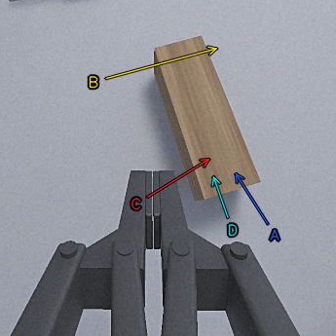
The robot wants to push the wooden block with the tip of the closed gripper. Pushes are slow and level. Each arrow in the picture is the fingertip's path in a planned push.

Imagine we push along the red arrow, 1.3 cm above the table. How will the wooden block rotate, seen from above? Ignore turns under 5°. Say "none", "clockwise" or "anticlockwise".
anticlockwise
